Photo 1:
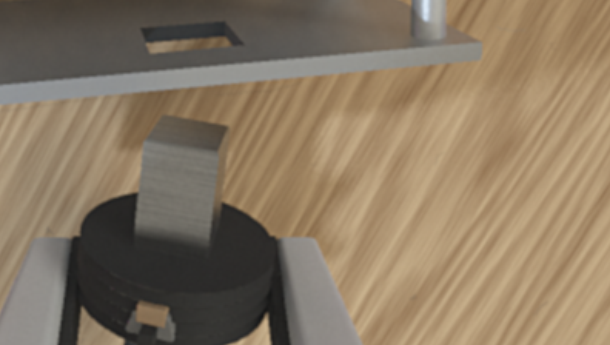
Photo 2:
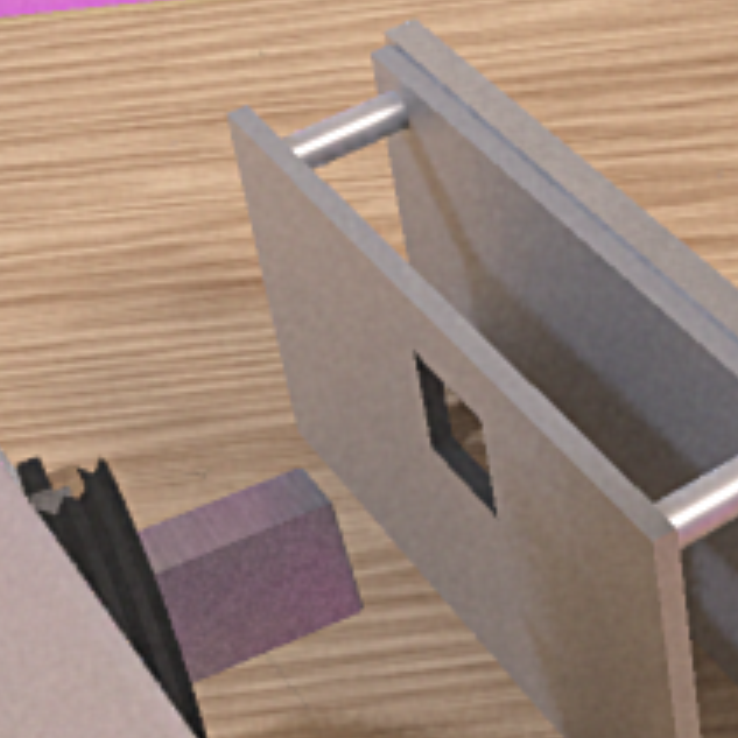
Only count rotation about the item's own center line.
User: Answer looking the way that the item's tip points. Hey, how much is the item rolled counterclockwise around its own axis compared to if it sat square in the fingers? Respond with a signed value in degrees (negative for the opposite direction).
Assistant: 13

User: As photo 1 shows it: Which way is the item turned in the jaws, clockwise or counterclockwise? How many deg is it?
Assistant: 13° clockwise

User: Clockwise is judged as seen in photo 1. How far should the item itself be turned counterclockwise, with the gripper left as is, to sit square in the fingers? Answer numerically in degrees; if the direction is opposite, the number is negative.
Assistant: 13

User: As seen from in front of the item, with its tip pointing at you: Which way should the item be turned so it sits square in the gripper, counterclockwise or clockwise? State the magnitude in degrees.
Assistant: 13° counterclockwise
